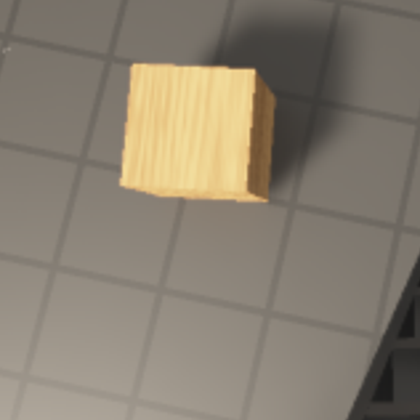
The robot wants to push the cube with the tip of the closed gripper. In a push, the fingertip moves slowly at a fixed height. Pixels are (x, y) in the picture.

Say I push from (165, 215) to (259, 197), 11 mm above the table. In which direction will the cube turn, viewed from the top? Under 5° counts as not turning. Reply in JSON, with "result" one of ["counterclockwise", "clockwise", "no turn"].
{"result": "counterclockwise"}
